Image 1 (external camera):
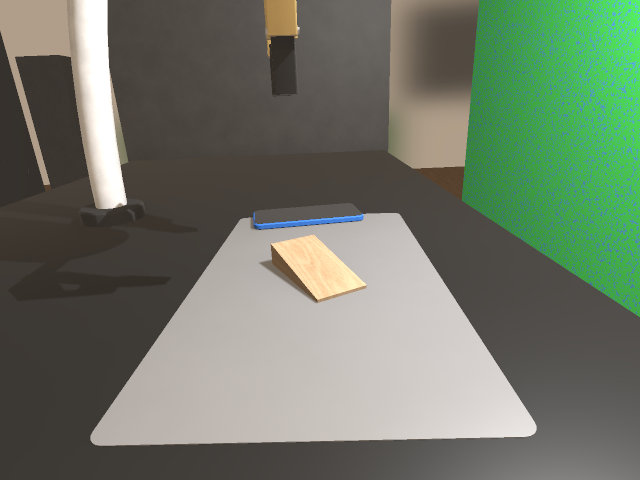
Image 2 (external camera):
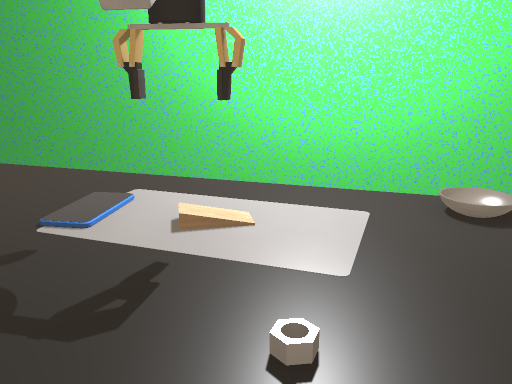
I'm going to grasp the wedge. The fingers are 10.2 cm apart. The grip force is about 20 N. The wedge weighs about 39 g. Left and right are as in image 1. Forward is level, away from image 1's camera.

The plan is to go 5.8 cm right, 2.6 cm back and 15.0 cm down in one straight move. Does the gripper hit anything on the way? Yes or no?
No
